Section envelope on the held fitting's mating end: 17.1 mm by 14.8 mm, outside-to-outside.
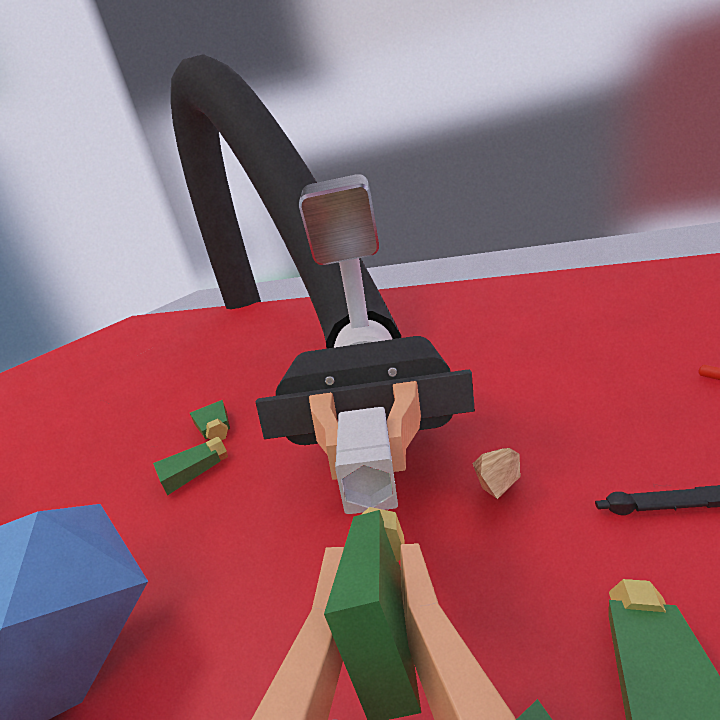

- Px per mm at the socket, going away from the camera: 2.2
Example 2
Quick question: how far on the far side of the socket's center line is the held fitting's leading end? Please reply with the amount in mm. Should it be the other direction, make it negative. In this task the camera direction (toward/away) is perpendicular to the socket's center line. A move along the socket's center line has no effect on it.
-1
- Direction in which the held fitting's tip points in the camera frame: [0.06, -0.21, 0.98]
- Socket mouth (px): (367, 487)
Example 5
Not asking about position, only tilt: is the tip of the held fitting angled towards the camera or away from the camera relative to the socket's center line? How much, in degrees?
Away, 12°
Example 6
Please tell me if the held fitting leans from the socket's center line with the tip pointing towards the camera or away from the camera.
Away
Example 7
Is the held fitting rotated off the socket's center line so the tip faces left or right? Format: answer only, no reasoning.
Right
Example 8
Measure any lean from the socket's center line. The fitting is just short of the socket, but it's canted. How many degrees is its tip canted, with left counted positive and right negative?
-4°
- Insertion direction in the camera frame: [-0.02, -0.40, 0.91]
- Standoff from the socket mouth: 20 mm
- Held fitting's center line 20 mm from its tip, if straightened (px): (381, 586)
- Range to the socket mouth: 15.4 cm
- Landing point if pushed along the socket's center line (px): (374, 484)
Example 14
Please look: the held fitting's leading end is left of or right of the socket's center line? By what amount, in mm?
Right, 3 mm
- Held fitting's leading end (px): (377, 528)
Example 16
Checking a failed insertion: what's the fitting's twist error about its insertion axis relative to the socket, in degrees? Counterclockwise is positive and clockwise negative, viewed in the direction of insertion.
11°
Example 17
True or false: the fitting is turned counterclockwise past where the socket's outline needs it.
True
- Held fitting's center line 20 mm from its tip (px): (376, 574)
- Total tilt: 12°
